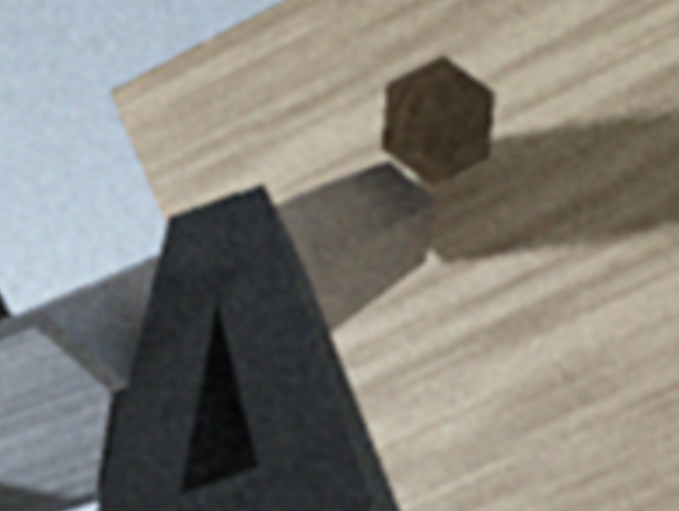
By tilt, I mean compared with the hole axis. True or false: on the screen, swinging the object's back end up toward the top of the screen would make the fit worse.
False

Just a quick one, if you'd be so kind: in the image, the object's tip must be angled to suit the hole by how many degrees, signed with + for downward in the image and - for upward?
+4.7°

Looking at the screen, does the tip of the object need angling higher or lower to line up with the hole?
Lower

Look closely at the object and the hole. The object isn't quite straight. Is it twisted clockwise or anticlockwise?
clockwise

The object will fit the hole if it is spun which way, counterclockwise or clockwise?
counterclockwise

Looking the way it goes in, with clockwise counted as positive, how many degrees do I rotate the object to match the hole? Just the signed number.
-5.7

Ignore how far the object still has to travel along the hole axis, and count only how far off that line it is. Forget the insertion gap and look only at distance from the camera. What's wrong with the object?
Too far from the camera.

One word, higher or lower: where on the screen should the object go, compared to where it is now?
higher

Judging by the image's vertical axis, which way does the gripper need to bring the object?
Up

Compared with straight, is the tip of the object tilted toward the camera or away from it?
The tip is tilted 9.2° away from the camera.

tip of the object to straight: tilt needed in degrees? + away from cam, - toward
-9.2°

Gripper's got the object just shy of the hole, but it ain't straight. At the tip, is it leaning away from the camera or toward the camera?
Away
